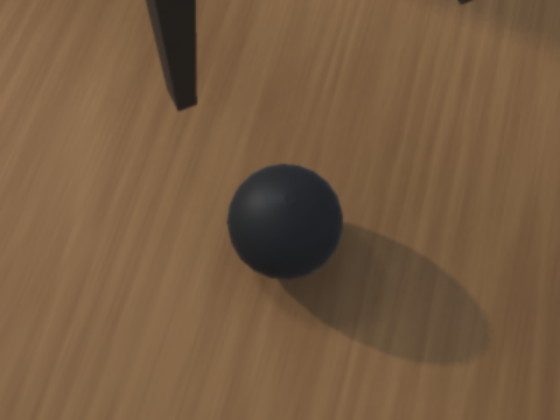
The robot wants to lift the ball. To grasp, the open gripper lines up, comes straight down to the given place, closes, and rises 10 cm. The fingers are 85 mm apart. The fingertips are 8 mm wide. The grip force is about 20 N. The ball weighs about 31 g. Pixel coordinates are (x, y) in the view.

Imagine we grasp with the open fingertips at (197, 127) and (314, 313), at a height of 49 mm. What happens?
The fingers miss it, and close on air.
